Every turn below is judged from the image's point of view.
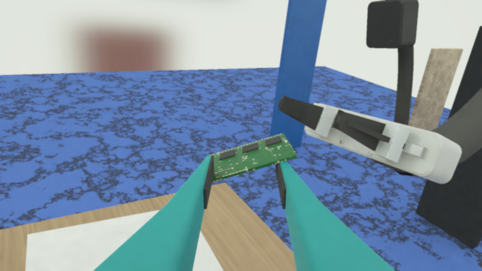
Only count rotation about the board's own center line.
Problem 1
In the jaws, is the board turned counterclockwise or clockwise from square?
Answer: counterclockwise
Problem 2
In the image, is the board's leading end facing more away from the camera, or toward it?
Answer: away
